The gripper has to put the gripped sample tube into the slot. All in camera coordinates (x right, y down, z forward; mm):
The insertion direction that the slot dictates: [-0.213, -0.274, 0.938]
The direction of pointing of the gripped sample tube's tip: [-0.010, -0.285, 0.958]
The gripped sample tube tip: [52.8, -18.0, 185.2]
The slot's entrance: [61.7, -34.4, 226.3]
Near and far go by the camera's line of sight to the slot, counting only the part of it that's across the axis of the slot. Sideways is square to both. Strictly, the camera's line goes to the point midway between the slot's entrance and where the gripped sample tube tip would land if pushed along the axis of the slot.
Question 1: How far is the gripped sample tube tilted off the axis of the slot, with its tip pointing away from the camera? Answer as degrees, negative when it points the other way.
+11
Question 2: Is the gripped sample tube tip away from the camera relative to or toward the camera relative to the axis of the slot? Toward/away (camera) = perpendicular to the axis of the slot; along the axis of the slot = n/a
toward
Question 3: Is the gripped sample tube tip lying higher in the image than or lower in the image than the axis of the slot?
lower
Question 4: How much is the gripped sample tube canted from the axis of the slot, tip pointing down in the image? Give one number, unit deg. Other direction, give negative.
-4
